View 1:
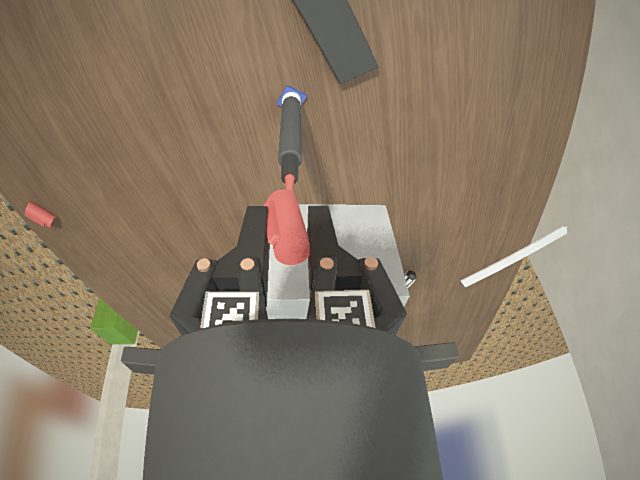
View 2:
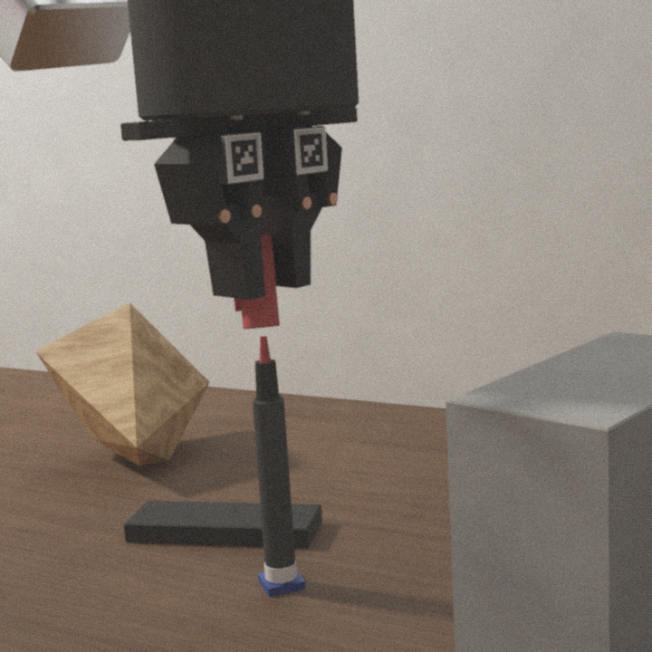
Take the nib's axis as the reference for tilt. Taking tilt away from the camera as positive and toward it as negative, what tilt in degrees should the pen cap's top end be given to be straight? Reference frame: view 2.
-13°
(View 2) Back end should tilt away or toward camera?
toward
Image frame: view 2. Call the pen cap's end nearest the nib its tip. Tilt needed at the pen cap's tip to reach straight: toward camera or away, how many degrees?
Away, 13°
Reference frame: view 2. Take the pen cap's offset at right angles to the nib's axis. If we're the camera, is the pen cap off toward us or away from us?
toward us
